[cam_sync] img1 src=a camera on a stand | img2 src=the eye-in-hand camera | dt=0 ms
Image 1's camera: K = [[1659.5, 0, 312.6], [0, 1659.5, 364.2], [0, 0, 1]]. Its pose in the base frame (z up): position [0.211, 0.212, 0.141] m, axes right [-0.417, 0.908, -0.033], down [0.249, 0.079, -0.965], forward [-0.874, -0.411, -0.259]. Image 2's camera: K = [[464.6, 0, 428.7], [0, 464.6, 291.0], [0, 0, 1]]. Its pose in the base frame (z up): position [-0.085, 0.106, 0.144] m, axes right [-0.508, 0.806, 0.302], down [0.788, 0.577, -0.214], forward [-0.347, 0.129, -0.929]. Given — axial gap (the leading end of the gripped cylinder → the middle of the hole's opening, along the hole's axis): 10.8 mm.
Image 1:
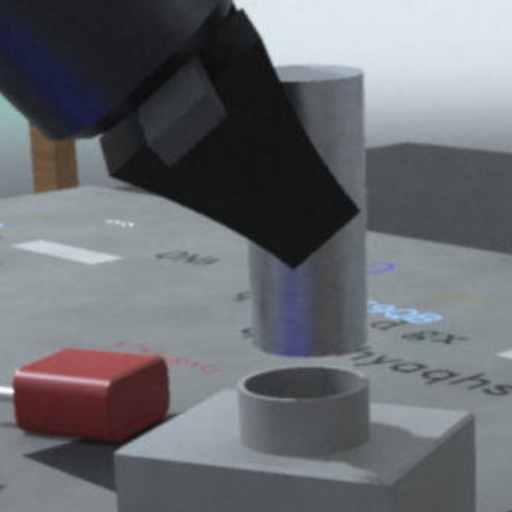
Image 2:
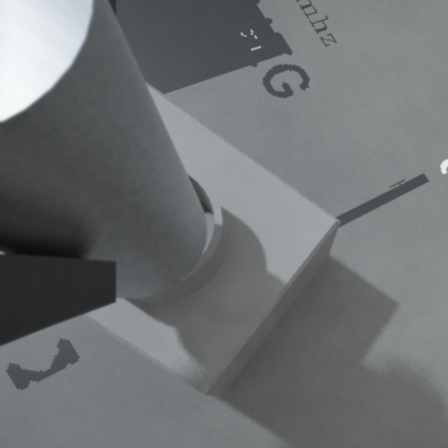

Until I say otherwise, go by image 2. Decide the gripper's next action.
Tilt the gripped cylinder's top 2.7 degrees toward the top of the picture, pivoting on its leading end. Shift the gripped cylinder 1 mm to the left and 6 mm toward the top of the picture. Then push it straight in.
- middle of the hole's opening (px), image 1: (303, 382)
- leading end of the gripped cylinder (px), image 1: (309, 340)
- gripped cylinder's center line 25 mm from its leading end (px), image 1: (306, 223)
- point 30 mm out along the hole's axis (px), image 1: (298, 245)
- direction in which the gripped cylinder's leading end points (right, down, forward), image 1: [0.03, 0.95, 0.30]
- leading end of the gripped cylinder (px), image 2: (130, 229)
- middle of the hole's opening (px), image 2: (144, 219)
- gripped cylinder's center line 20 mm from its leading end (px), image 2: (85, 185)
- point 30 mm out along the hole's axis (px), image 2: (86, 142)
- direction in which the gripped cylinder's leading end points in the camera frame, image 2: [-0.30, 0.17, 0.94]
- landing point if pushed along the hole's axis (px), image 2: (146, 247)
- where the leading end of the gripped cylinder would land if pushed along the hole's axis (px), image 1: (311, 389)

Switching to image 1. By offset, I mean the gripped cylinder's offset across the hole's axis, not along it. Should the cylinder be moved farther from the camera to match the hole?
Yes
